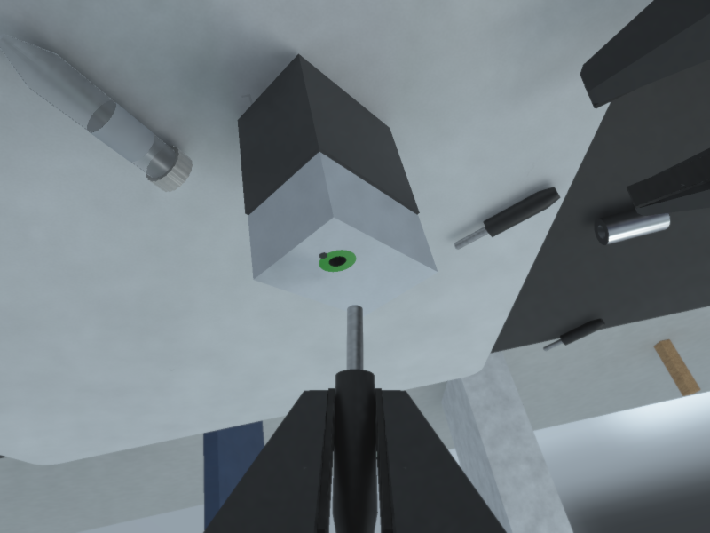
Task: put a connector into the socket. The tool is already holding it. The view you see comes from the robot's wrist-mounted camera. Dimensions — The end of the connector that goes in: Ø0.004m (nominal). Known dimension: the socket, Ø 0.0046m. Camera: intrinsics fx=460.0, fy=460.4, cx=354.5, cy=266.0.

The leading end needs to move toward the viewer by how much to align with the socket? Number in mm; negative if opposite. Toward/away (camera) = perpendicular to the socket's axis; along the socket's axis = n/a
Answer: 6.3
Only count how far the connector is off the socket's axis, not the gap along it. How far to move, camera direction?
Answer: 6.3 mm toward the camera.
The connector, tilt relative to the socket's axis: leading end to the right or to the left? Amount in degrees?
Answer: 11 degrees right
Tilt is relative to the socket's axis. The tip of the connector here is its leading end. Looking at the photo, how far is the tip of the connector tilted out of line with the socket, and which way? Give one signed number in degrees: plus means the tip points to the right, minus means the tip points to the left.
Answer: 11°
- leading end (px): (354, 307)
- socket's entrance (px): (337, 261)
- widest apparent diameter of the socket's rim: 18 px
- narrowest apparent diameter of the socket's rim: 10 px
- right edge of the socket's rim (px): (346, 259)
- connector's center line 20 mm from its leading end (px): (354, 384)
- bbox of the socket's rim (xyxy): [328, 255, 346, 266]
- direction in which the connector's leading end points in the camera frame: [0.00, -0.83, 0.55]
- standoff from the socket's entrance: 10.5 mm
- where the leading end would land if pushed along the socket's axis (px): (347, 272)
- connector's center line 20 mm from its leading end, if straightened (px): (371, 383)
